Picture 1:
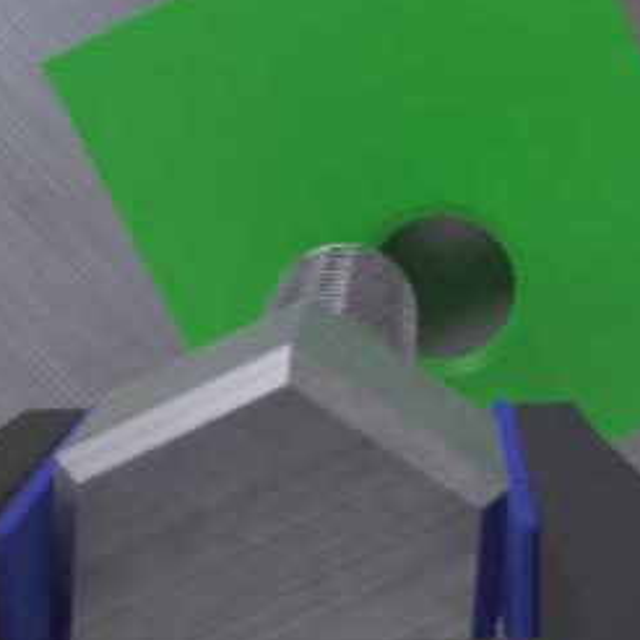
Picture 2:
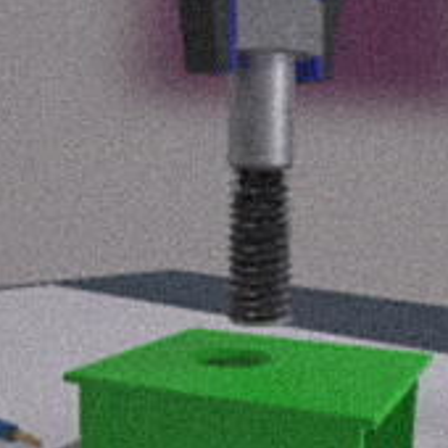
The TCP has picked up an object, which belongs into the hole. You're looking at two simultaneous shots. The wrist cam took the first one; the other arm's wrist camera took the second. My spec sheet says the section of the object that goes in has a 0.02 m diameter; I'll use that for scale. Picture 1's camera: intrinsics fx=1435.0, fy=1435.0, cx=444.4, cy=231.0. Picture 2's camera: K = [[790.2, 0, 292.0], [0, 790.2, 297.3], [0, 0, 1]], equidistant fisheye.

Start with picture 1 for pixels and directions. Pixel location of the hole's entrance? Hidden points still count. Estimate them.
(441, 290)

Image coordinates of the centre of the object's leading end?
(345, 313)

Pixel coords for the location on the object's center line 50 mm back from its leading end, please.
(320, 416)

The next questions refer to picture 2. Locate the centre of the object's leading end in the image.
(259, 320)

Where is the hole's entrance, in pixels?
(229, 357)

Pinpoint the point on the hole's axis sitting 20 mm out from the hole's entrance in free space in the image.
(231, 288)

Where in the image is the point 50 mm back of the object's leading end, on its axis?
(260, 151)

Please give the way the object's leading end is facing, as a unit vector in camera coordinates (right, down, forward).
[-0.01, 0.98, 0.18]

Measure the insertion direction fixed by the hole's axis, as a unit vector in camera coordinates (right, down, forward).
[-0.04, 0.99, 0.15]

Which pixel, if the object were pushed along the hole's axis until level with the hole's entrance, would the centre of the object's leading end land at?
(258, 351)

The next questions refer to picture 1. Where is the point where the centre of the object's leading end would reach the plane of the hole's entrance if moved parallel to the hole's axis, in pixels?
(351, 299)

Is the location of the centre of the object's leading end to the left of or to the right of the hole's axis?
Left

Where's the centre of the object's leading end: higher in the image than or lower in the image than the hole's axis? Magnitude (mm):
Lower, 1.4 mm
